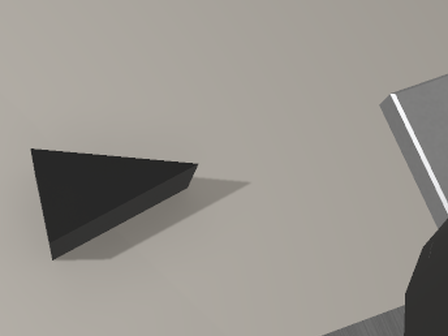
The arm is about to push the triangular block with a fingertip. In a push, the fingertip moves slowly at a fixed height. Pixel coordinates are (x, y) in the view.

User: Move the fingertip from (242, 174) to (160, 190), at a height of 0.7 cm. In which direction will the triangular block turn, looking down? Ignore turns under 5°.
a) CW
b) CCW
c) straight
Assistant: c
